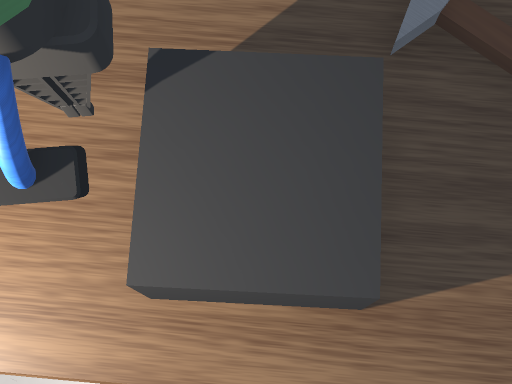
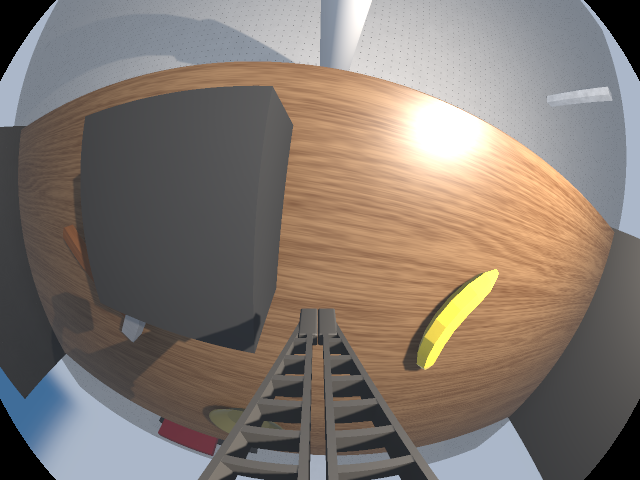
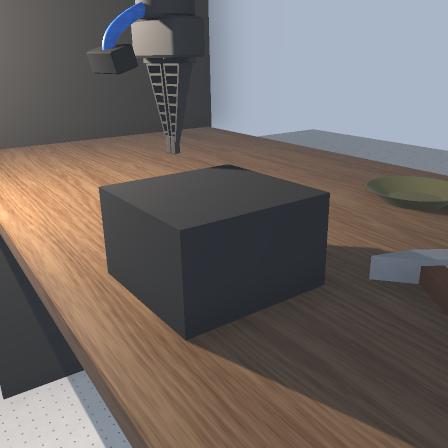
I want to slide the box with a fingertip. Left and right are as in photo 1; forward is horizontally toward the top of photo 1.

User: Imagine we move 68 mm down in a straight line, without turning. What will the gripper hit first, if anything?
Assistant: Nothing
